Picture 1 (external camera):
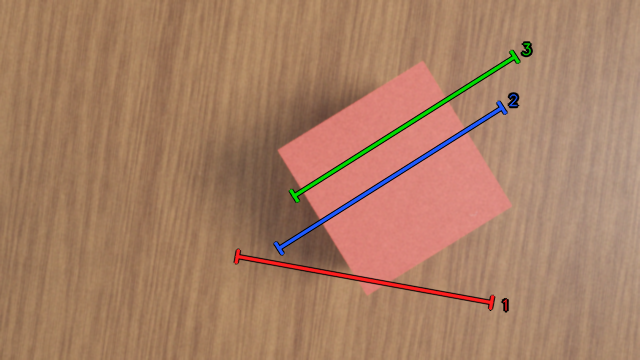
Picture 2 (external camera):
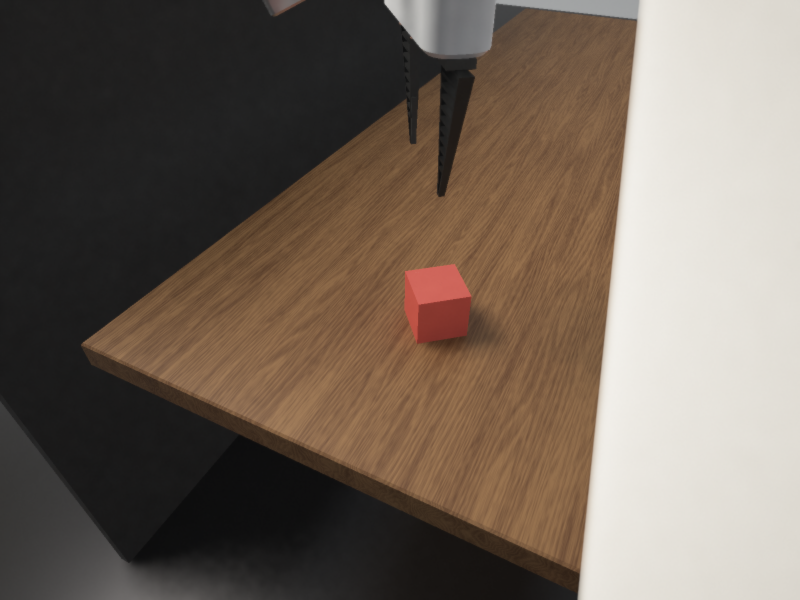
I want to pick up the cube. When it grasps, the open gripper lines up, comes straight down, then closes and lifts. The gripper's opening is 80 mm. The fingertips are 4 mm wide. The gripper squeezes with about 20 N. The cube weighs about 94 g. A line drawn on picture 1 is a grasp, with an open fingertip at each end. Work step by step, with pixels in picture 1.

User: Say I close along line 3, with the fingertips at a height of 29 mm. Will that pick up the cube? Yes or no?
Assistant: Open fingertips: (294, 195) and (514, 56)
Way in: clear.
The fingers overlap it by 18 mm from their tips.
Width at the pads: 46 mm
Once gripped, the pads press on it about 5° from head-on.
Weight: about 94 g
Center of mass: (385, 178), 11 mm horizontally from the middle of where it's gripped
The pads can hold that.
Answer: Yes
